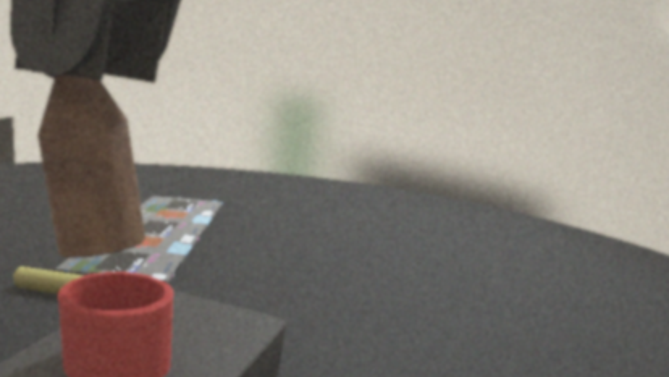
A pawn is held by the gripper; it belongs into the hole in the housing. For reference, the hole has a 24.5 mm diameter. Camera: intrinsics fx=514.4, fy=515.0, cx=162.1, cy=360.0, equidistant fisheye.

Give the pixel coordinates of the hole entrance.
[115, 290]
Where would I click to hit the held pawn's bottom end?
[102, 246]
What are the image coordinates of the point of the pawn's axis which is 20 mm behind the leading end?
[87, 160]
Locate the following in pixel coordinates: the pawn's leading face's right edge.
[143, 239]
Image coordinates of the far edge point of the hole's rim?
[115, 273]
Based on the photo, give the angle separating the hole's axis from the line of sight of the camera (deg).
68
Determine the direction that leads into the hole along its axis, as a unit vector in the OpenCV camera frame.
[-0.03, 0.87, 0.50]
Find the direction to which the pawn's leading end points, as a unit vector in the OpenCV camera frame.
[0.13, 0.90, 0.42]
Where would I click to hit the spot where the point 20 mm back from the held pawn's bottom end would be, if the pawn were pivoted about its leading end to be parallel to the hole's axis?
[101, 160]
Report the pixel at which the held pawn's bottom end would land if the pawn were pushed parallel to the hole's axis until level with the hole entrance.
[103, 297]
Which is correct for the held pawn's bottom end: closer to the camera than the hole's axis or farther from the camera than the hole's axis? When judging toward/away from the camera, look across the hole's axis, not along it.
closer
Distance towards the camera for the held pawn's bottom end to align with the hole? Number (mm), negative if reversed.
-4
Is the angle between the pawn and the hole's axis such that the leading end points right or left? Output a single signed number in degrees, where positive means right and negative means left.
9
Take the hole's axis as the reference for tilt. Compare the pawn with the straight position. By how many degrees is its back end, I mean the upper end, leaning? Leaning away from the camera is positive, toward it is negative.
+6°
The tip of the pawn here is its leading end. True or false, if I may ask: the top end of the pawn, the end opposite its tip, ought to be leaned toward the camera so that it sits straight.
True
